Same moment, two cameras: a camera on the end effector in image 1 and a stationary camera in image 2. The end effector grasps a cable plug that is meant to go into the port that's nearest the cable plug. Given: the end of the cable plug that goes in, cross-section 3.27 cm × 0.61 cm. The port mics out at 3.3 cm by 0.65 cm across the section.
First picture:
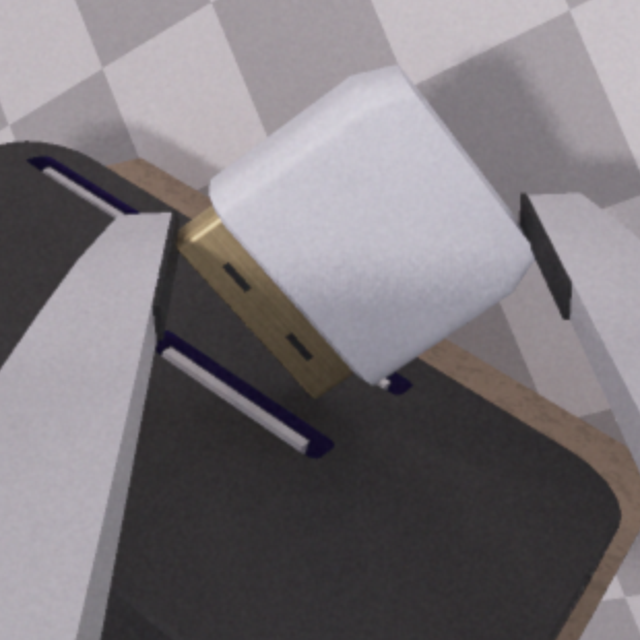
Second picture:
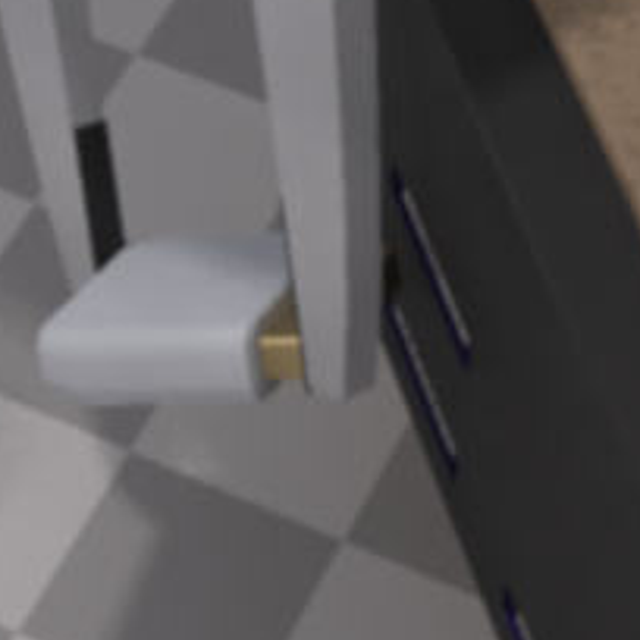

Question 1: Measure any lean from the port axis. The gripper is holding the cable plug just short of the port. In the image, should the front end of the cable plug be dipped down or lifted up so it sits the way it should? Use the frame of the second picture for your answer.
up
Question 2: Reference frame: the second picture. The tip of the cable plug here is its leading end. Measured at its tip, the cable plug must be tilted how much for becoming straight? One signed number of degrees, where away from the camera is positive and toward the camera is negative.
+33°
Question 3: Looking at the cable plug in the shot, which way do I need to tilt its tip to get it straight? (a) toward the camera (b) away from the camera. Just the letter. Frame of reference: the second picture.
b
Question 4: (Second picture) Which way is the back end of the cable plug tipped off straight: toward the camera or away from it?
The back end is tipped away from the camera.
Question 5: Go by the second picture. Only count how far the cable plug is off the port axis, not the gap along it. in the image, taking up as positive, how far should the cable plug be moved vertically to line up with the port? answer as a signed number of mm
+3.8 mm
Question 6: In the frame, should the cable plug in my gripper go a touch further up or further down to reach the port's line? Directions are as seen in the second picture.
up
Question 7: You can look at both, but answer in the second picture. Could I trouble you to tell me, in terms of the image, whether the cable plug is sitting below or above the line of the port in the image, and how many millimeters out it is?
Below, 3.8 mm
